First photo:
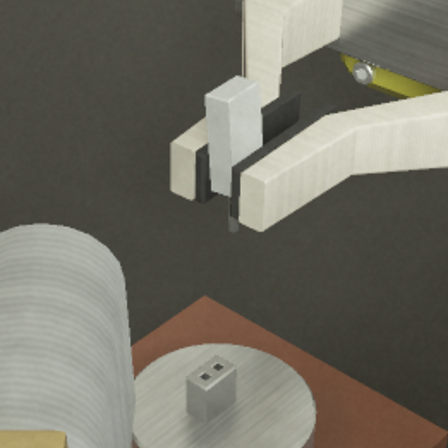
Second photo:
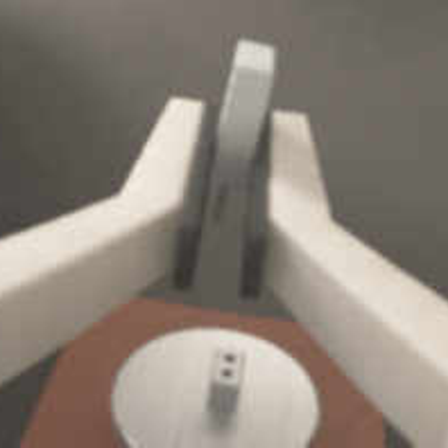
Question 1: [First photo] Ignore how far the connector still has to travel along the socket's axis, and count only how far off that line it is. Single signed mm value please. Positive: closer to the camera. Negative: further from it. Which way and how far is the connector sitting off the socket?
2.3

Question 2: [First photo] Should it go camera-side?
No.

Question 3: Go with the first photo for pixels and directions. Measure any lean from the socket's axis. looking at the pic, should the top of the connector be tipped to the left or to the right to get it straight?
right

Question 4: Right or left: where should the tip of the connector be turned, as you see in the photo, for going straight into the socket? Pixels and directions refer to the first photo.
left

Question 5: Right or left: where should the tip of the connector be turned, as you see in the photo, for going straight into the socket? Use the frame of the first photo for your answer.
left

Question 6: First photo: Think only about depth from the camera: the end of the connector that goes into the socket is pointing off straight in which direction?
Toward the camera

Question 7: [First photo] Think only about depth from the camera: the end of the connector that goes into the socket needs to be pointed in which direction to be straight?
Away from the camera

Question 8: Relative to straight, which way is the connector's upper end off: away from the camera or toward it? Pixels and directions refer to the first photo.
Its upper end is off away from the camera.

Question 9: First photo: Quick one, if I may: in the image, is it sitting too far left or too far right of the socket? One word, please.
right

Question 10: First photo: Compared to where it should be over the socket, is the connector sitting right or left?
right

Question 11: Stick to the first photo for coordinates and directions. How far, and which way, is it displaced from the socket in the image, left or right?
4.1 mm right
